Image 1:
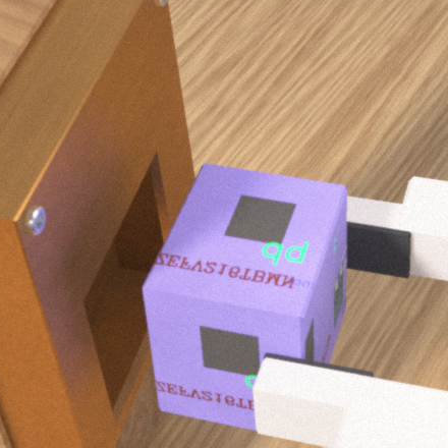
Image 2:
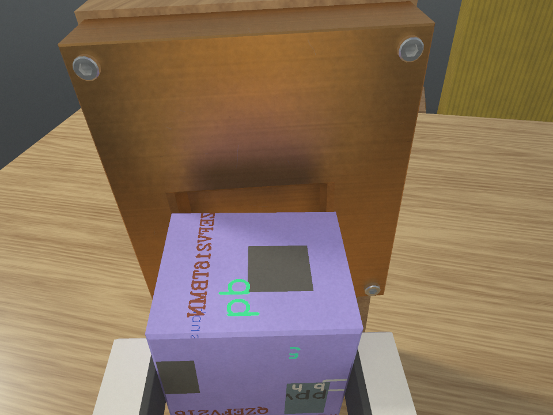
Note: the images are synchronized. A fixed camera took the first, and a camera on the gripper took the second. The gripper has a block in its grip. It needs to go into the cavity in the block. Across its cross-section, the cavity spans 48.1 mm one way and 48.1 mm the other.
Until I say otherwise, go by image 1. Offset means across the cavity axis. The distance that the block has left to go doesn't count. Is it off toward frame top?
Yes

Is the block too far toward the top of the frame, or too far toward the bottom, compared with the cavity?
Too far toward the top

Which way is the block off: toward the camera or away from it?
Toward the camera, 4.0 mm.

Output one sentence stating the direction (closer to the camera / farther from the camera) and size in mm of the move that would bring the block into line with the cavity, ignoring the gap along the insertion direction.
Move it 4.0 mm farther from the camera.

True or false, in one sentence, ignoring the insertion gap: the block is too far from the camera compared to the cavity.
False, it is not too far from the camera.
